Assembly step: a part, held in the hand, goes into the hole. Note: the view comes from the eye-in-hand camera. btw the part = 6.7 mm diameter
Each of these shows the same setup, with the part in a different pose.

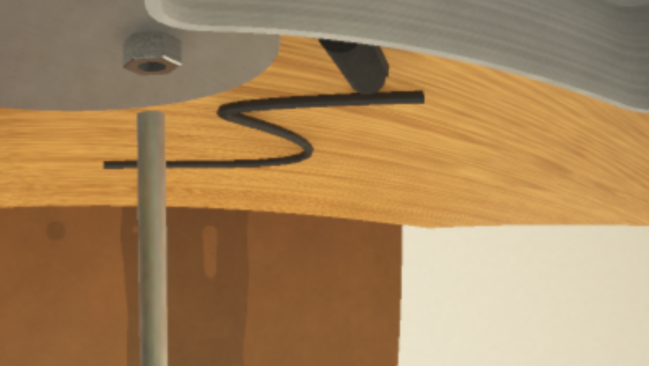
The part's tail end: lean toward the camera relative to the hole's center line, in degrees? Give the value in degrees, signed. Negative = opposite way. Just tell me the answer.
0
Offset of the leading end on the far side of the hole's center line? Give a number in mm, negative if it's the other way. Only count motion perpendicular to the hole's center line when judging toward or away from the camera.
-2
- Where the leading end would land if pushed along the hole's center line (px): [150, 63]

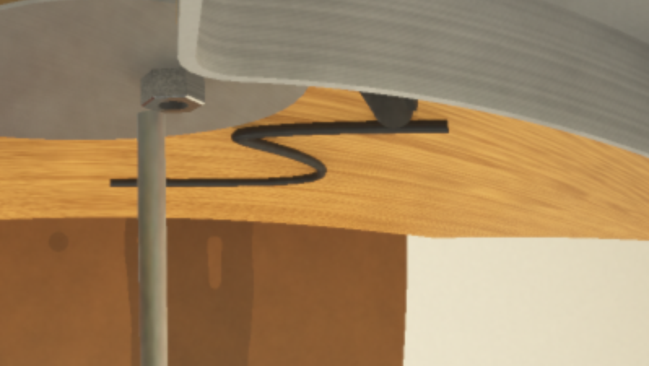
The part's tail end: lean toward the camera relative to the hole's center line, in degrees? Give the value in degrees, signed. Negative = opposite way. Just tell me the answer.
0
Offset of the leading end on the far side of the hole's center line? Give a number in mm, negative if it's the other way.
7
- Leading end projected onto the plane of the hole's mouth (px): [150, 114]
